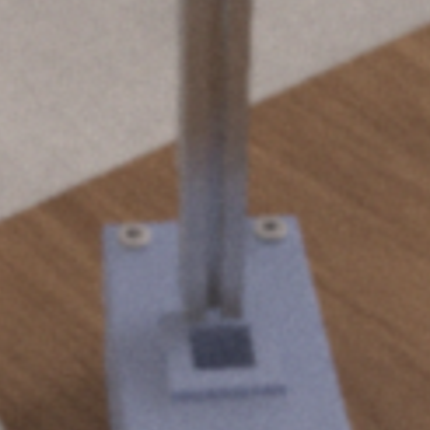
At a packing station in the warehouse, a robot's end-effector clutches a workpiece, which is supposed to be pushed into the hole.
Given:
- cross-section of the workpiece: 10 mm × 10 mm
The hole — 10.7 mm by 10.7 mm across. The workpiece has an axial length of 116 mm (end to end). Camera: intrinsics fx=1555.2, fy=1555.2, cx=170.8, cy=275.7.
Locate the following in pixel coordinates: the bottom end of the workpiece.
(210, 300)

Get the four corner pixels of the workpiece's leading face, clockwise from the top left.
(178, 283), (235, 279), (242, 318), (184, 323)

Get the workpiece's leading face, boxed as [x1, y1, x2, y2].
[178, 279, 242, 323]

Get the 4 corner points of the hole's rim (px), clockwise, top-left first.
(186, 327), (248, 324), (257, 367), (193, 371)

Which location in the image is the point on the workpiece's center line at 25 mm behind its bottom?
(211, 189)

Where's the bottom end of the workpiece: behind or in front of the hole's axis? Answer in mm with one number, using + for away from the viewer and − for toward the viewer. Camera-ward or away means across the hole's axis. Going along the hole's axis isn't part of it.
9.0

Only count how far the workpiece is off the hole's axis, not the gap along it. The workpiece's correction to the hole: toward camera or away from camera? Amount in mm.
Toward camera, 9.0 mm.

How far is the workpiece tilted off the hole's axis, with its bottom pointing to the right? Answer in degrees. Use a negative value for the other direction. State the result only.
1

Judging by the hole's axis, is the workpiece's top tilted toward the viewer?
yes
